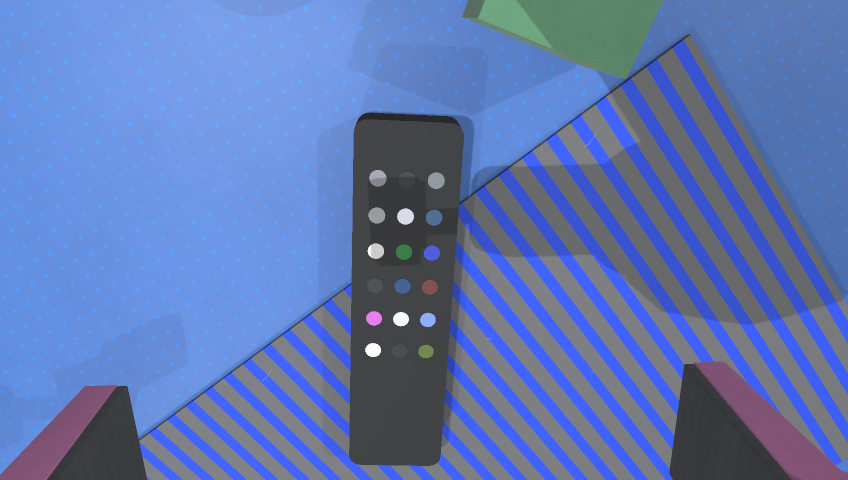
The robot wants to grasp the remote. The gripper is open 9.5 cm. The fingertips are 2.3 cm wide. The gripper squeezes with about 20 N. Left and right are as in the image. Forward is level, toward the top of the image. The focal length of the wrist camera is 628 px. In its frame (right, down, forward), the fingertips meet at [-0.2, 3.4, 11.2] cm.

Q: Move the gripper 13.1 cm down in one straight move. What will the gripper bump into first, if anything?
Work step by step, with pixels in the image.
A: Path of the gripper's tip: [411, 430] to [404, 211]
Height above the table: 17.6 cm to 4.5 cm
Nothing is in the way.
Answer: Nothing
